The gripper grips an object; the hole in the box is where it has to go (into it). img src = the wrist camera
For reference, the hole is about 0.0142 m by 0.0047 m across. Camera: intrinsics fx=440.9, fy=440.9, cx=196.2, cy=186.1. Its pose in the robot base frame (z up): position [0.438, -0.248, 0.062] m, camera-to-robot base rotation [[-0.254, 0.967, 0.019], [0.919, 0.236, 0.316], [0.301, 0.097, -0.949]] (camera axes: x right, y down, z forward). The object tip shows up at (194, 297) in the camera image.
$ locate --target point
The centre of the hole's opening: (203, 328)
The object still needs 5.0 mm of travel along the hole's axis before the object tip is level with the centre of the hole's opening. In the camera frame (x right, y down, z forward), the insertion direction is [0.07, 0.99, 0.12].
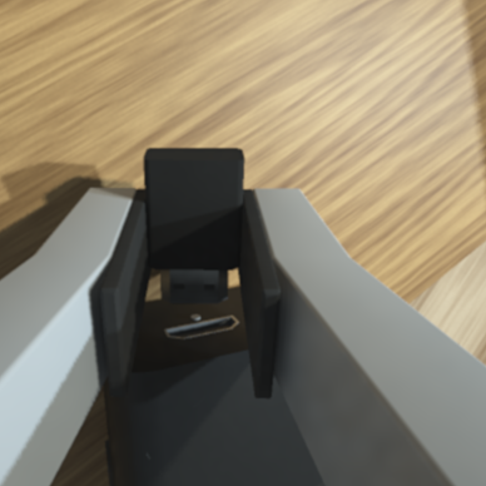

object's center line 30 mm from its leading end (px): (194, 162)
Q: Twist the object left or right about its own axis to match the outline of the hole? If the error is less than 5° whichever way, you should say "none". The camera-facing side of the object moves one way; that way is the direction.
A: right
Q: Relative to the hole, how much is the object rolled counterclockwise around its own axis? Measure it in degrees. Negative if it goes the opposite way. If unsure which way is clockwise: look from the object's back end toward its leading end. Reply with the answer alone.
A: -19
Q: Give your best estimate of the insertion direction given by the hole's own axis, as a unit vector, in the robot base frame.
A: [0.94, 0.33, 0.00]
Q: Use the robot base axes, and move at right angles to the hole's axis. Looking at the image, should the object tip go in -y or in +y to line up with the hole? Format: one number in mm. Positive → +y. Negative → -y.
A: +0.3
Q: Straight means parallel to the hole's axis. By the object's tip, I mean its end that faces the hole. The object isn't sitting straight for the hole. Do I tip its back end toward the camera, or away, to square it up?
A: Away
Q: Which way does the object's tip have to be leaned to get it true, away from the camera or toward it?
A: Toward
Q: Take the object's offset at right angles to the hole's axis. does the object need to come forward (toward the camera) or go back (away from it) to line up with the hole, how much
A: forward, 3.8 mm
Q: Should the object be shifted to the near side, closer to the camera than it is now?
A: Yes
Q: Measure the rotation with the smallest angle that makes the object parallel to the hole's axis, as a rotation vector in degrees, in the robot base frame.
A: [5, -14, -1]
